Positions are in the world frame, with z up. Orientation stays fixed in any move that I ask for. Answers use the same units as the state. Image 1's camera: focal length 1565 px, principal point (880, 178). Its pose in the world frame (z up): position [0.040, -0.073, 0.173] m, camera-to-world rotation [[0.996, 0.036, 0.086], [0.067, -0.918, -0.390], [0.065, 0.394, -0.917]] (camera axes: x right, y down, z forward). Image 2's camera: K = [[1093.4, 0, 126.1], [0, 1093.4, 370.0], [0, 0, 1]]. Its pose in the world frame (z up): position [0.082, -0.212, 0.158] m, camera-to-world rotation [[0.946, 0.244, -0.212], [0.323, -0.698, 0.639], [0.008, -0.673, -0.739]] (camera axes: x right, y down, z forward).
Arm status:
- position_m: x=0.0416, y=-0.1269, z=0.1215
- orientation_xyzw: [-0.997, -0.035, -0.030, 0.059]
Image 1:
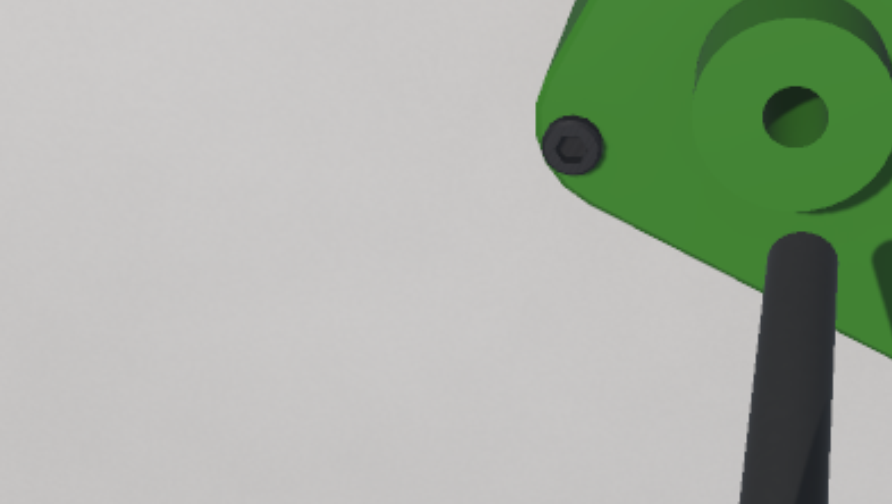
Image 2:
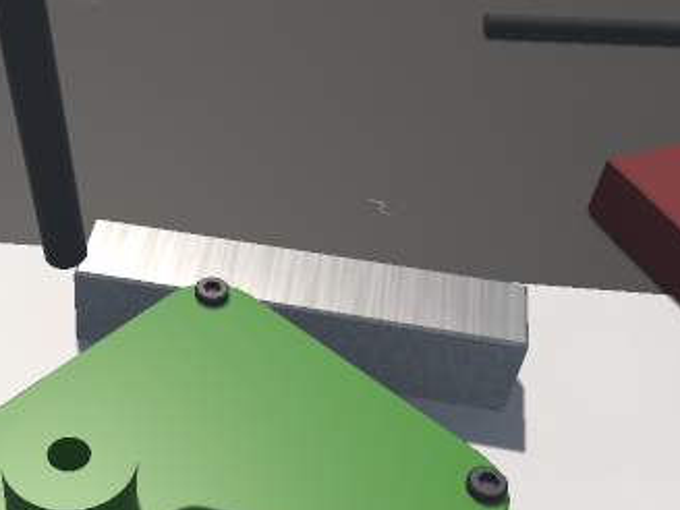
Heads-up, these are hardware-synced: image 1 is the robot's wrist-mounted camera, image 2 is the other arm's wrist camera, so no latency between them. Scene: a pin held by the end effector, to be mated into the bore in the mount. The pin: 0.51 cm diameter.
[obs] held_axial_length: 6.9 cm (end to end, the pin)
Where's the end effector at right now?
x=0.0416, y=-0.1269, z=0.1215
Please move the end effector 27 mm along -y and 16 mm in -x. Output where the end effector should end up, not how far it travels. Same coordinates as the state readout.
x=0.0256, y=-0.1539, z=0.1215
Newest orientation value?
[-0.997, -0.035, -0.030, 0.059]
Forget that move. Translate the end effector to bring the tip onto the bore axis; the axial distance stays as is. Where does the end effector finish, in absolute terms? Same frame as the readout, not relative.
x=0.0417, y=-0.1293, z=0.1215
